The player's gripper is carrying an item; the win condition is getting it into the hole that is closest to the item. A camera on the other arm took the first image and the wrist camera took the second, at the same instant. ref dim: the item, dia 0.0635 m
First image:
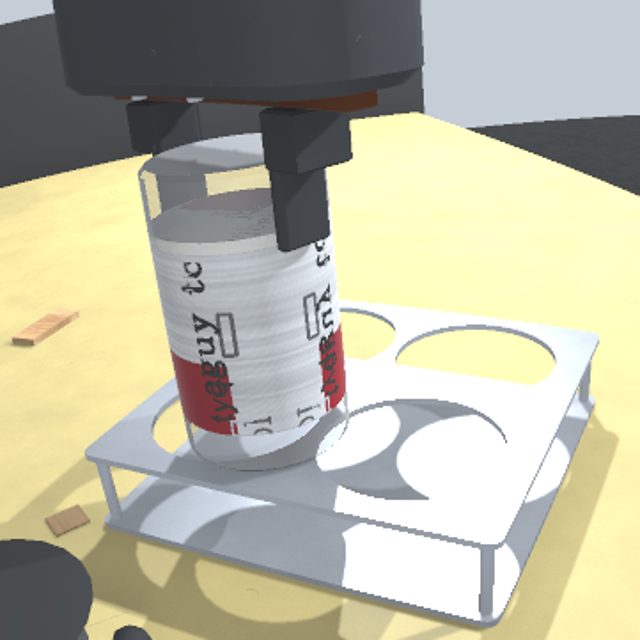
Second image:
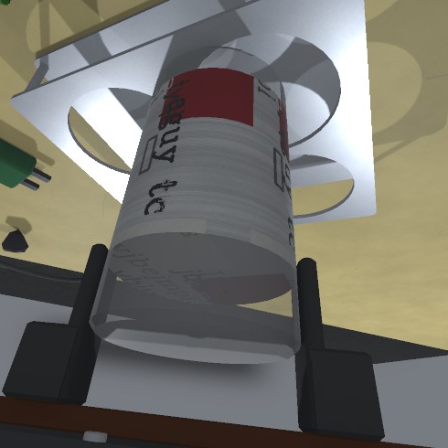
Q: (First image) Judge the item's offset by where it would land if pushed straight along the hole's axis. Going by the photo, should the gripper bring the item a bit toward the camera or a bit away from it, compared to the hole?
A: A bit away from the camera, 17.2 mm.
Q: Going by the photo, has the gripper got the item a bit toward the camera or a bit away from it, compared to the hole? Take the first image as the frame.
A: A bit toward the camera, 17.2 mm.
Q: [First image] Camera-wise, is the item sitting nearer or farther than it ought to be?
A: nearer
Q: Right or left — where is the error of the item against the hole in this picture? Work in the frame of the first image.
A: Right
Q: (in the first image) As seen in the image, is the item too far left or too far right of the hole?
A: Too far right
